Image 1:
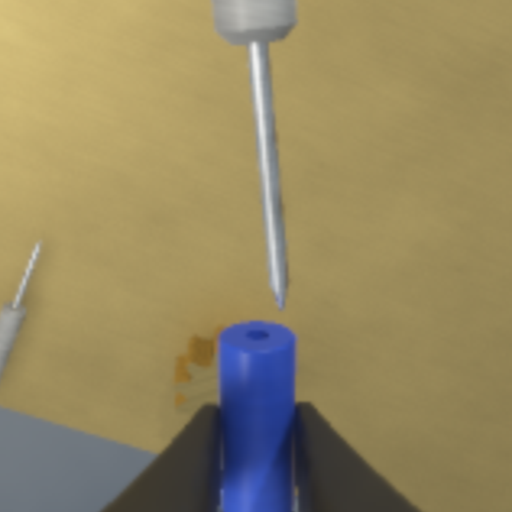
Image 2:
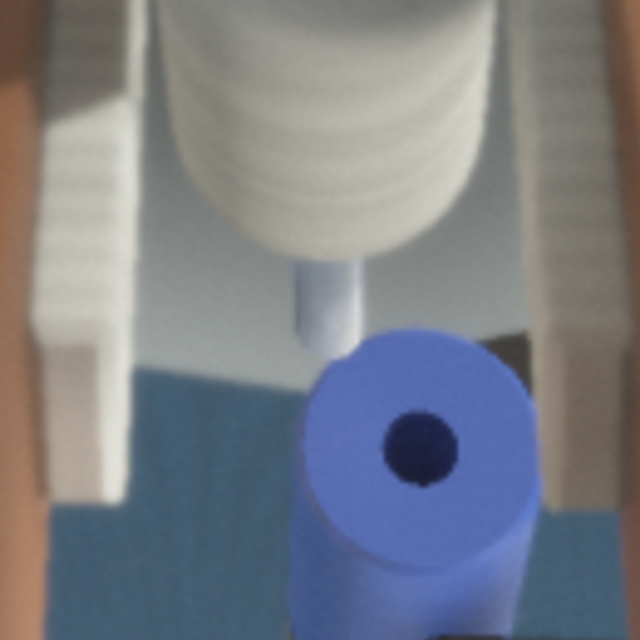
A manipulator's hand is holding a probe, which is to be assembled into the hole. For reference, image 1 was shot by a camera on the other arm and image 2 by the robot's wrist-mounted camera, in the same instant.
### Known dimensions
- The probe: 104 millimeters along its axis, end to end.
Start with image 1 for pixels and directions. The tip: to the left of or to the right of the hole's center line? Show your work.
Tip at (282, 310), hole at (257, 334)
Gap along the axis ≈ 2.1 mm
Pushed straight in, it lands at (281, 323)
Its miss has a component of 24.8 px to the right
Scale that way ≈ 6.68 px/mm
Offset = 24.8 / 6.68 = 3.7 mm
Final answer: Right

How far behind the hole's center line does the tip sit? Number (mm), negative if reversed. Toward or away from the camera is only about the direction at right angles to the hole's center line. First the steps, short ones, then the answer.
Image 1: tip at (282, 310), hole at (257, 334)
Image 2: tip at (329, 347), hole at (420, 448)
Let g be the gap along the axis, d the offset away from image 1's camera, and s the offset to the right in image 1
s ≈ 3.7 mm
In image 1 it looks 3.6 mm out along the axis: 0.92 g + 0.39 d - 0.01 s = 3.6
In image 2 it looks -4.7 mm across the axis (right is positive): -1.0 d - 0.08 s = -4.7
Solving: g = 2.1 mm, d = 4.4 mm
Final answer: 4.4

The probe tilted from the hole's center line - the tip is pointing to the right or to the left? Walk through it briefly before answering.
Tip at (282, 310)
30 mm back along its center line: (263, 112)
If it were straight, that would be at (282, 112)
The difference has a component of 19.1 px to the left
At about 7.08 px/mm, that's 19.1 / 7.08 = 2.7 mm
Its rear end leans asin(2.7 / 30) = 5° that way, so its tip points to the right
Final answer: Right

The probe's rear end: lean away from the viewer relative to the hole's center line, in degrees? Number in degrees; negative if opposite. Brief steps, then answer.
If it were straight, the probe would be seen about 69° from end-on
It's seen about 70° from end-on
Its rear end leans 70 - 69 = 1° away from the viewer, so its tip points toward the viewer
Final answer: 1

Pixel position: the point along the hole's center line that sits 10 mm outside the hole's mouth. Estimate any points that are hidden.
(256, 270)

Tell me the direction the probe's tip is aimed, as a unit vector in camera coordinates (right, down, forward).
[0.10, 0.95, 0.29]

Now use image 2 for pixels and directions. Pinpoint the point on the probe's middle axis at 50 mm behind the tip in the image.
(325, 45)

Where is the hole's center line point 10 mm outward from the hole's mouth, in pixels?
(428, 384)

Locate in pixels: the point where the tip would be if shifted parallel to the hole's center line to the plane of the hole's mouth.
(328, 360)
